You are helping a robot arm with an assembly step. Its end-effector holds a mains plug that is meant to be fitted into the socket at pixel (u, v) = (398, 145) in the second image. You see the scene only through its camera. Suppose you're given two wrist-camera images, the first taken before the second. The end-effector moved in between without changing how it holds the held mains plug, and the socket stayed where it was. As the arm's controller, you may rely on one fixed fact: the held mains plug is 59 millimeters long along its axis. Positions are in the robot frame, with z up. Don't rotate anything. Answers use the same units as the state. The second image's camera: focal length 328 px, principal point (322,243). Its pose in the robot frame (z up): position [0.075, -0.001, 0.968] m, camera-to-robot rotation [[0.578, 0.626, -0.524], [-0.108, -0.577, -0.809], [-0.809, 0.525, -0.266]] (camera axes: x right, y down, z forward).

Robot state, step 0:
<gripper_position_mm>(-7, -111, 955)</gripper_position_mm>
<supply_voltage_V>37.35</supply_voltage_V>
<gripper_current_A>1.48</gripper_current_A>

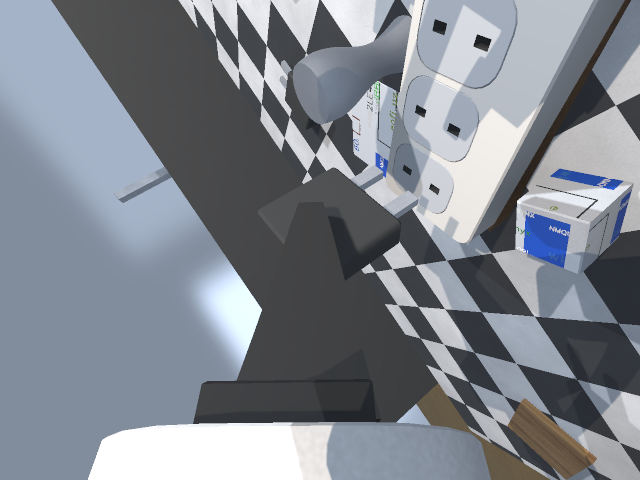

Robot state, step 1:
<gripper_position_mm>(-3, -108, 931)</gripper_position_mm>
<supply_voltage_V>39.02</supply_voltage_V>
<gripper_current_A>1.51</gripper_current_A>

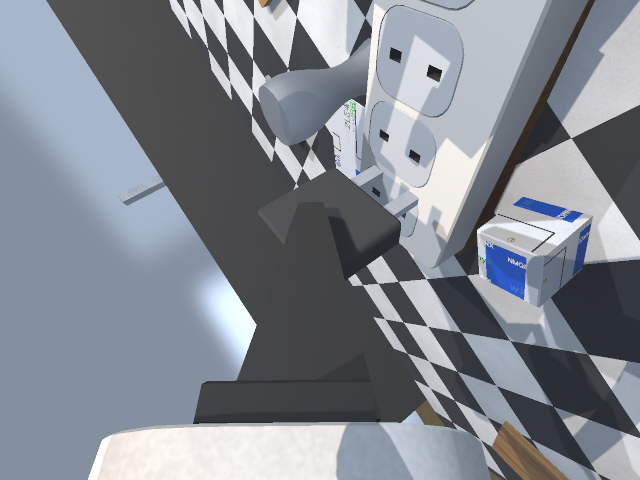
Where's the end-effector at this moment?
(-3, -108, 931)

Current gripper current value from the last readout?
1.51 A

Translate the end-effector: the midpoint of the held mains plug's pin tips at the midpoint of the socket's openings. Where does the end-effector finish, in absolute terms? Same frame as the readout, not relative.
(-23, -110, 910)
